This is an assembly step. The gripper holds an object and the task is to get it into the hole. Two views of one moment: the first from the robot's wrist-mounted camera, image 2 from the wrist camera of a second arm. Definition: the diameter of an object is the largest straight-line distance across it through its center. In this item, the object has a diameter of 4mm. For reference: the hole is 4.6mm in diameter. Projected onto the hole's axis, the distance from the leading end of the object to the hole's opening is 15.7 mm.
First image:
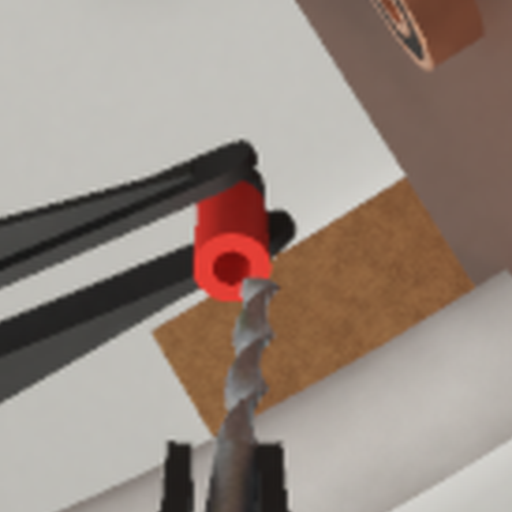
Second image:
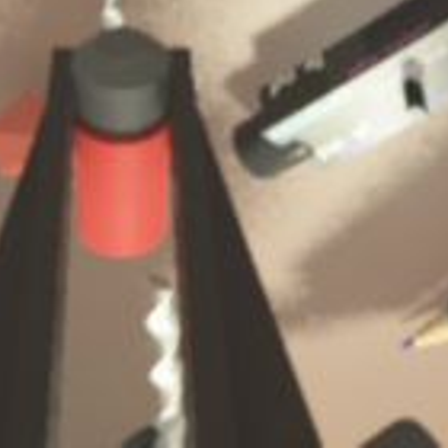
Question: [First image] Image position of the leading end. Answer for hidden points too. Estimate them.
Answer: [261, 285]
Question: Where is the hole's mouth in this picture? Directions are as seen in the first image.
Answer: [231, 268]
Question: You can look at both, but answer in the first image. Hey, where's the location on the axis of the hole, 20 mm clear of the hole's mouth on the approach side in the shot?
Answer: [232, 359]
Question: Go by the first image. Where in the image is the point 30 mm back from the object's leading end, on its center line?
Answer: [239, 447]
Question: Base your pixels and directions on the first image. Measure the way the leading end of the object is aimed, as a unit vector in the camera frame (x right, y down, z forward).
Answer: [0.07, -0.24, 0.97]
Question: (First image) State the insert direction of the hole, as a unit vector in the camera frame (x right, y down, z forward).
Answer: [-0.01, -0.27, 0.96]
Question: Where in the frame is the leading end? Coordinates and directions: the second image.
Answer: [159, 282]
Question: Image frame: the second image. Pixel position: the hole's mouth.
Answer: [121, 224]
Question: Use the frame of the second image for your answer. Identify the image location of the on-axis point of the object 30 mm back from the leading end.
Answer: [169, 435]
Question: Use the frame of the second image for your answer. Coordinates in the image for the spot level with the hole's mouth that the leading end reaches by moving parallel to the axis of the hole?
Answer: [162, 187]
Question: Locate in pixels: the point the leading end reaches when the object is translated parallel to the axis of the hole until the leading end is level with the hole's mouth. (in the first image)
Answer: [257, 219]
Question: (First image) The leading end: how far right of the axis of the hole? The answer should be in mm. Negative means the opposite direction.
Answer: 3.2
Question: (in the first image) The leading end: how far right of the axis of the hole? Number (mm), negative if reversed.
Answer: 3.2
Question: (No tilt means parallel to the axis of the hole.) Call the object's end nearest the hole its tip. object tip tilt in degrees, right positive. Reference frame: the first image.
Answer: 5
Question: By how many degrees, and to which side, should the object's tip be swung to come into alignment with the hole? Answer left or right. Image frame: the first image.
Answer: 5 degrees, left
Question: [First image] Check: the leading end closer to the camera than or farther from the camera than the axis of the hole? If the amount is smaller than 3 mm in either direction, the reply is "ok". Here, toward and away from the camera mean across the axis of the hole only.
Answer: closer
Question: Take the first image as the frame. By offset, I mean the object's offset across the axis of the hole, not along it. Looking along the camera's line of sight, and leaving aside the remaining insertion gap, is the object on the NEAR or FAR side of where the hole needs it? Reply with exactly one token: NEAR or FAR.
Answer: NEAR
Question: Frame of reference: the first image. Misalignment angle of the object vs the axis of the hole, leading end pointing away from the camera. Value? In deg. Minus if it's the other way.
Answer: 1
